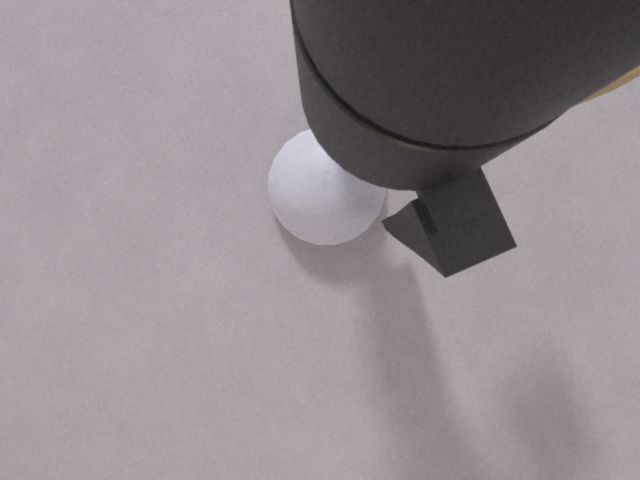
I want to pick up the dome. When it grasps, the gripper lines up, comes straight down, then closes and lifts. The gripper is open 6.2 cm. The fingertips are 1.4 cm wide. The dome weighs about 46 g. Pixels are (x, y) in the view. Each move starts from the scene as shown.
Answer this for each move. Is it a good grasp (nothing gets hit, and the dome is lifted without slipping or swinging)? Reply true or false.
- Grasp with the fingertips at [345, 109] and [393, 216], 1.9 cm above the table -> false
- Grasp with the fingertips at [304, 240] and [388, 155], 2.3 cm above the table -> false
